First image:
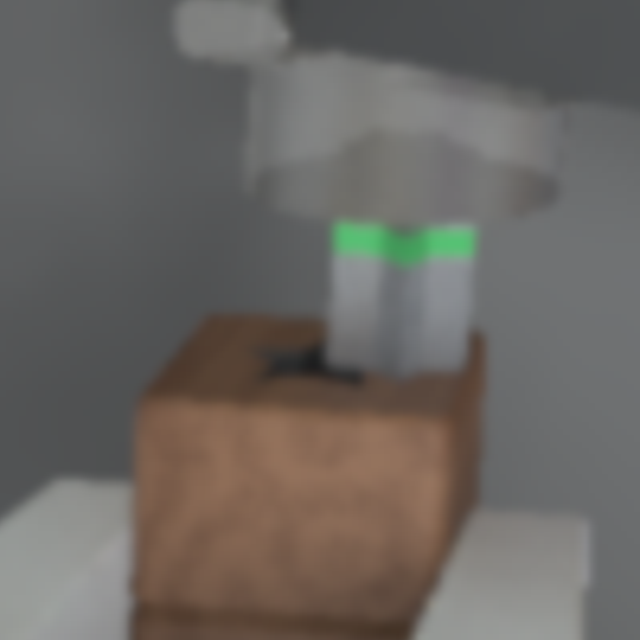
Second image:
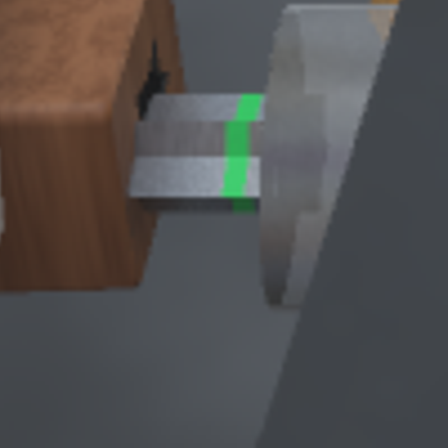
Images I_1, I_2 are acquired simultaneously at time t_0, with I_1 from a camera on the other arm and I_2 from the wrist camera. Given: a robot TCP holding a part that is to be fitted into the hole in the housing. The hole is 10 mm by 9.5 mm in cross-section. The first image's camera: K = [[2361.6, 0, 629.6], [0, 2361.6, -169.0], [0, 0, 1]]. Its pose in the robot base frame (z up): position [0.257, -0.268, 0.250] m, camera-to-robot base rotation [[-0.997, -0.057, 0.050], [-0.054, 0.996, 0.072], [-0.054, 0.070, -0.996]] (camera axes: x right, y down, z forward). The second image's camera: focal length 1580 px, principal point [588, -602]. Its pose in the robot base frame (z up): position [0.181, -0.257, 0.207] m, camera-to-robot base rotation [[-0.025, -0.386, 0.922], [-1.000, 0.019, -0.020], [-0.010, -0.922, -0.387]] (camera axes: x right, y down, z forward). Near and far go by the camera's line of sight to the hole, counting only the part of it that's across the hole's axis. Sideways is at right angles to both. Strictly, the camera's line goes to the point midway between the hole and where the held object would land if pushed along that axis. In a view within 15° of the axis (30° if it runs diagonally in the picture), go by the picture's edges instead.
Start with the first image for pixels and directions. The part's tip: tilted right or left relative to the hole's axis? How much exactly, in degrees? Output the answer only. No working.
1.5 deg left

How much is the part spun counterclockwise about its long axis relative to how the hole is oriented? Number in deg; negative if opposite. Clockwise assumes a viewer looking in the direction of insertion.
-24.9

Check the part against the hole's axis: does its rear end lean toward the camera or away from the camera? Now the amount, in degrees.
0.3 deg away

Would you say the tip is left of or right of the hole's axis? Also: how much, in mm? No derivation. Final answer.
4.7 mm right

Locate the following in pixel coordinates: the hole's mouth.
[321, 361]

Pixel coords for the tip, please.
[394, 362]

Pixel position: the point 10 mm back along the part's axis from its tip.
[405, 211]

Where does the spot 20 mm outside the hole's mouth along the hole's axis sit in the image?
[335, 58]

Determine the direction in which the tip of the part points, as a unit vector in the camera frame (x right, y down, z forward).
[-0.08, 0.99, 0.06]

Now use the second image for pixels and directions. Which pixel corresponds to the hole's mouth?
[152, 107]

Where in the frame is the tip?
[142, 154]

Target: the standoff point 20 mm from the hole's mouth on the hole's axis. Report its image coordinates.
[387, 101]

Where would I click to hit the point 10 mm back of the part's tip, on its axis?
[263, 154]

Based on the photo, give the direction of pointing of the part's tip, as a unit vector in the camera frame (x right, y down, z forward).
[-1.00, 0.00, 0.00]

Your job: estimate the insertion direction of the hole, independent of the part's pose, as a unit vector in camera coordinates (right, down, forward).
[-1.00, 0.02, -0.02]

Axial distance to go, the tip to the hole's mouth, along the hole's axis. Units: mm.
0.3 mm

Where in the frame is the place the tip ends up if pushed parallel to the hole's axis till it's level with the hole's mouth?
[139, 154]

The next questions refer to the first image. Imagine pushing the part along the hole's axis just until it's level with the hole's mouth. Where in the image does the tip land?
[394, 366]
